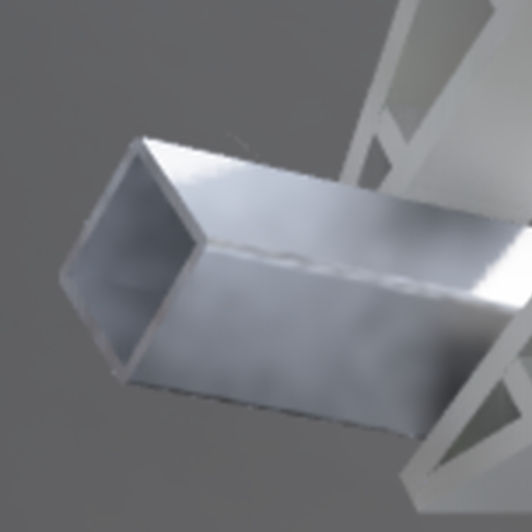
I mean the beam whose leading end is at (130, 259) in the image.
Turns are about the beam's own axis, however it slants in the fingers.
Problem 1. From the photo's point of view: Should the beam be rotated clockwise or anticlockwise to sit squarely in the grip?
clockwise

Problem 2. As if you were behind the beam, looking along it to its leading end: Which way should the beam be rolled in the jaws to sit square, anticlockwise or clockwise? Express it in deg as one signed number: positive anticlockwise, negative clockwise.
12.6

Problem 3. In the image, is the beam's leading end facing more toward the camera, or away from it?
toward

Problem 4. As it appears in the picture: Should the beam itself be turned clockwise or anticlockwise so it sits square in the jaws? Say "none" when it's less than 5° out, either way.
clockwise
